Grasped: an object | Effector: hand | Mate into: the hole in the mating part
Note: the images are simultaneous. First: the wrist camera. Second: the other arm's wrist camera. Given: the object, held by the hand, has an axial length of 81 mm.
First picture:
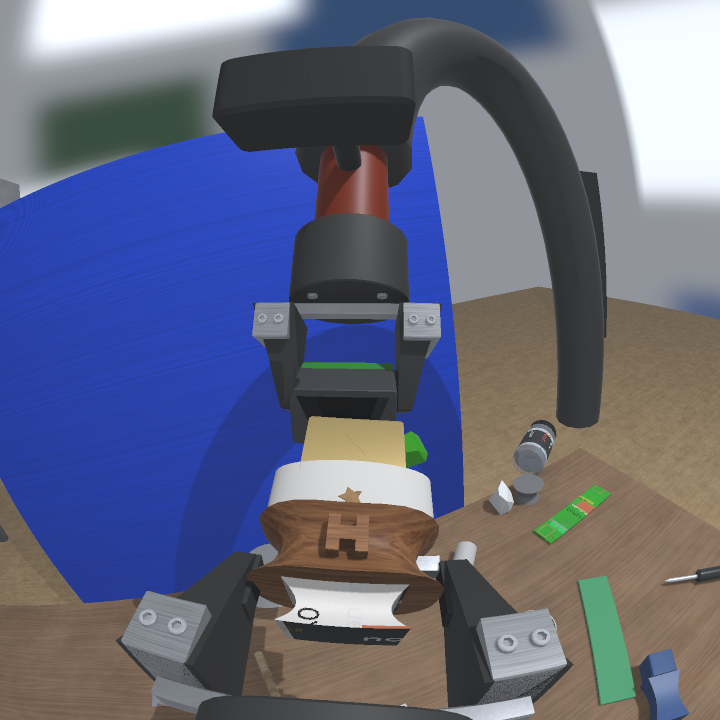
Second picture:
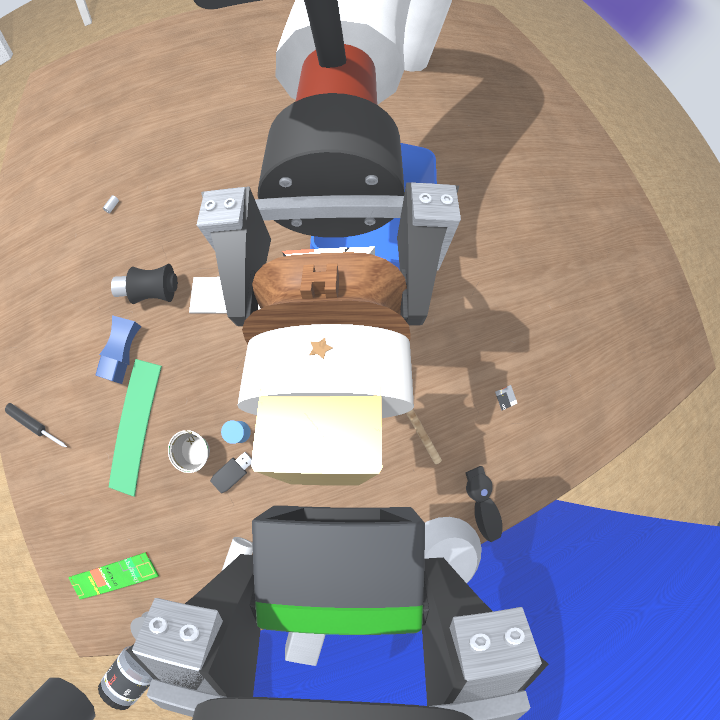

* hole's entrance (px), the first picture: (342, 418)
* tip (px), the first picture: (355, 434)
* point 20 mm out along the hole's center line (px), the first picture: (338, 443)
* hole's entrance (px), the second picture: (339, 514)
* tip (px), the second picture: (319, 479)
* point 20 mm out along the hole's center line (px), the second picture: (339, 448)
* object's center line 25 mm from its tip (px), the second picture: (323, 403)
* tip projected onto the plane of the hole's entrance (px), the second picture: (319, 513)
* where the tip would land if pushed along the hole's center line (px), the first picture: (356, 421)
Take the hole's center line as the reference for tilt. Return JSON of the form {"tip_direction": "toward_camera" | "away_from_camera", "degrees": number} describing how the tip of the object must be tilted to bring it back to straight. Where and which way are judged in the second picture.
{"tip_direction": "away_from_camera", "degrees": 16}
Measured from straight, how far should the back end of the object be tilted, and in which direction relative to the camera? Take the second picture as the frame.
16°, toward the camera
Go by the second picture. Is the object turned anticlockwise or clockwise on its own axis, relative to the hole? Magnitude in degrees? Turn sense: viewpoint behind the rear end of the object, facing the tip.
3° clockwise
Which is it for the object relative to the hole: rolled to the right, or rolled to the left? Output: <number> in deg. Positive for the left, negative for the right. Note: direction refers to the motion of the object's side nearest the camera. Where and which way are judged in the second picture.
3
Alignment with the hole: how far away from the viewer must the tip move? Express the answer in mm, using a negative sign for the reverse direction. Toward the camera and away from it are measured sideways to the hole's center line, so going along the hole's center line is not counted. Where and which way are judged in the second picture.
-1.8
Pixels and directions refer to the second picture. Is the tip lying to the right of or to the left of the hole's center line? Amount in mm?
6.0 mm left
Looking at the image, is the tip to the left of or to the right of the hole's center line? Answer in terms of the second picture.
left
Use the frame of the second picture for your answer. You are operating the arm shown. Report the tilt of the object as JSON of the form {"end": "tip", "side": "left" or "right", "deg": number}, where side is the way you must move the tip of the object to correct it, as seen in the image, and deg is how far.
{"end": "tip", "side": "right", "deg": 2}
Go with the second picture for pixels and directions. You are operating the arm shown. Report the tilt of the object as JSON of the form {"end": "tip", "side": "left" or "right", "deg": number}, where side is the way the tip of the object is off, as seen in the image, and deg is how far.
{"end": "tip", "side": "left", "deg": 2}
